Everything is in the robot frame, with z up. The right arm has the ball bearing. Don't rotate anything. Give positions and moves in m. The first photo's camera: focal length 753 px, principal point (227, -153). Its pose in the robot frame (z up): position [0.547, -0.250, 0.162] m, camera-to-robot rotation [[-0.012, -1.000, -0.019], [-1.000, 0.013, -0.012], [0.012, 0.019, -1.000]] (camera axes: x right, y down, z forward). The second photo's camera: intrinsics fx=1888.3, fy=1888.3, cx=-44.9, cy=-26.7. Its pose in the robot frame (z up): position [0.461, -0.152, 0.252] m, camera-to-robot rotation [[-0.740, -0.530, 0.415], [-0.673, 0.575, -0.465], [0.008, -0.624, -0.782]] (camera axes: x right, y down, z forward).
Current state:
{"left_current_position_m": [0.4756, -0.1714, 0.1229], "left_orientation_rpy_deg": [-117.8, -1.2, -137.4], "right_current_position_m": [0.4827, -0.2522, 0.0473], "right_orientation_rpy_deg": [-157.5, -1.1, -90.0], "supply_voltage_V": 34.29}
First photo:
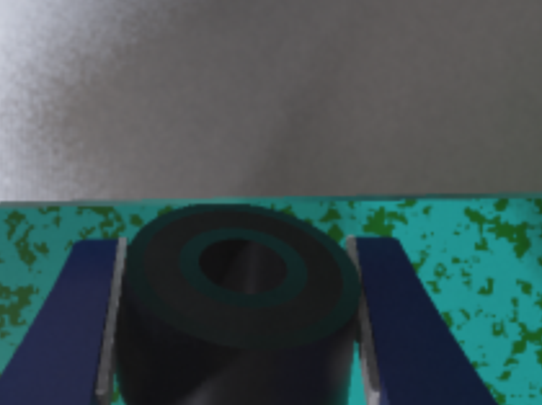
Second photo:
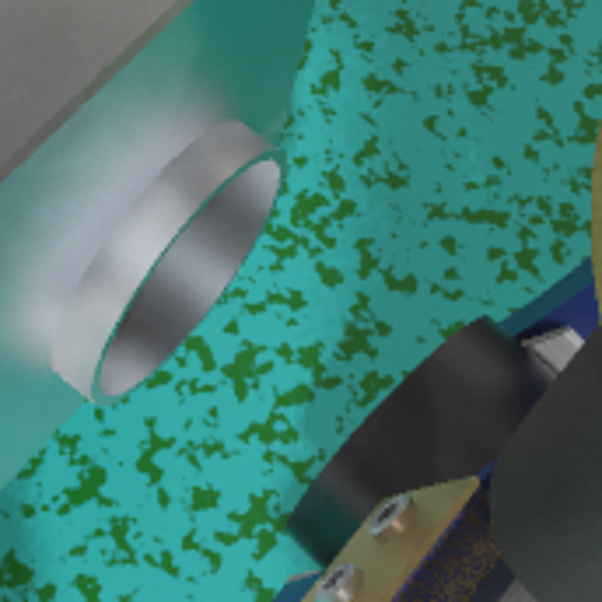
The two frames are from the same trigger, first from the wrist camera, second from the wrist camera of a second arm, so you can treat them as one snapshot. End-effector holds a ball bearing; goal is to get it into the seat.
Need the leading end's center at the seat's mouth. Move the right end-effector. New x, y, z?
[0.5099, -0.2515, 0.0482]
